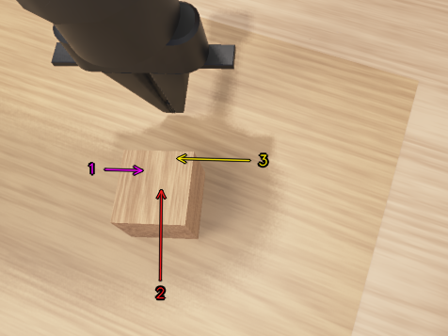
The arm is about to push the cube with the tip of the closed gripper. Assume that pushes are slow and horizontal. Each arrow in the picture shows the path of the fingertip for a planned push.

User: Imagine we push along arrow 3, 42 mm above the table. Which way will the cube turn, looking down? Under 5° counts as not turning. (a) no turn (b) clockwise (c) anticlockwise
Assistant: c
